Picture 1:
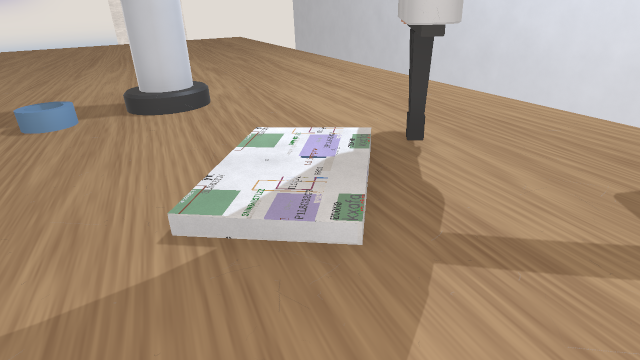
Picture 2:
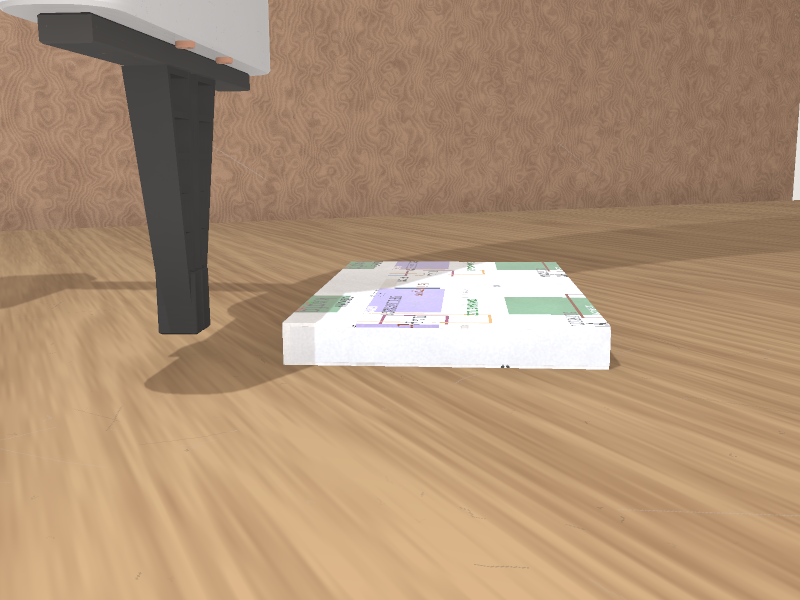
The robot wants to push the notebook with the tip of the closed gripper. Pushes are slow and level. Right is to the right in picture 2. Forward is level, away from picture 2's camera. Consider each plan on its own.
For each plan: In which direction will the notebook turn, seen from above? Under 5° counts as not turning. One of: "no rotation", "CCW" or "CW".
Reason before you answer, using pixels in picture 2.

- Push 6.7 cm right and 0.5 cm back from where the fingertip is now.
Center of mass: (449, 302)
Path: (185, 330) to (416, 332)
Looking along the push, its line passes 5.9 cm right of the center of mass.
Pushing on the right turns it counterclockwise.
Answer: CCW

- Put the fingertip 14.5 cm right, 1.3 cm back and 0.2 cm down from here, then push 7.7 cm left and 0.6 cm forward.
Center of mass: (449, 302)
Path: (701, 343) to (420, 340)
Looking along the push, its line passes 6.1 cm left of the center of mass.
Pushing on the left turns it clockwise.
Answer: CW
